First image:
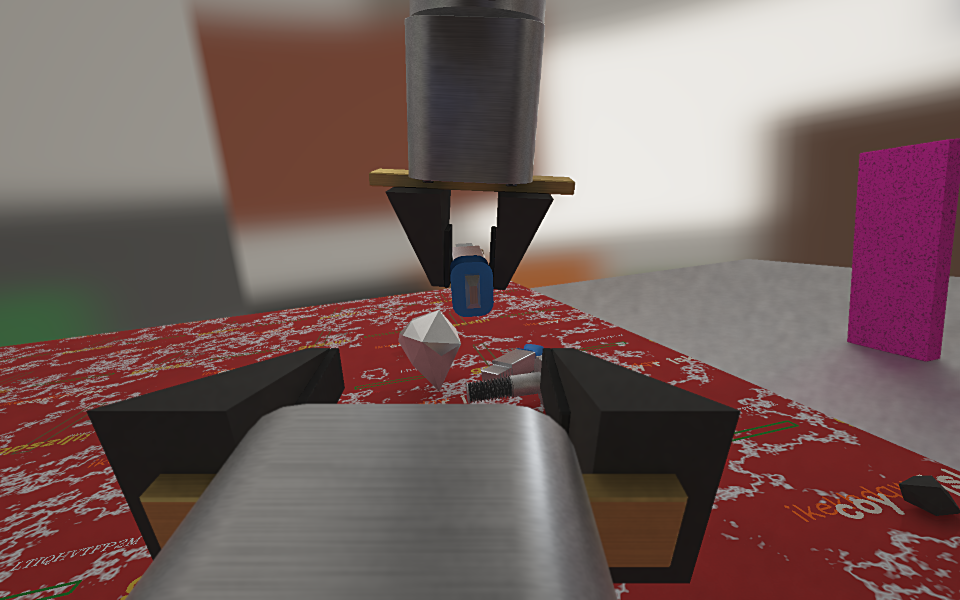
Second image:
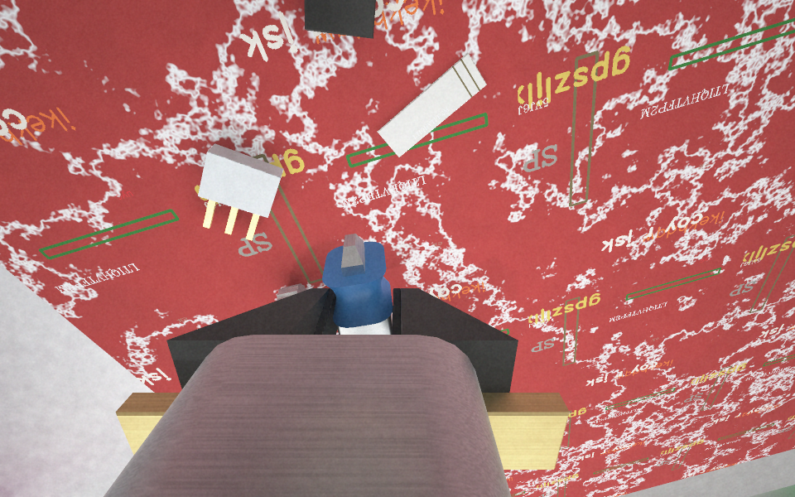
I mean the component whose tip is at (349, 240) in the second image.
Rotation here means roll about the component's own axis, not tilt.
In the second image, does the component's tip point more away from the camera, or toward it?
Toward

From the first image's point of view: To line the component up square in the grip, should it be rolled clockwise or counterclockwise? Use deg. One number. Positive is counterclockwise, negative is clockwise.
-5

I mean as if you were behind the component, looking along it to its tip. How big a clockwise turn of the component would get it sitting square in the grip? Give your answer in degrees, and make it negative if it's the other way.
-5
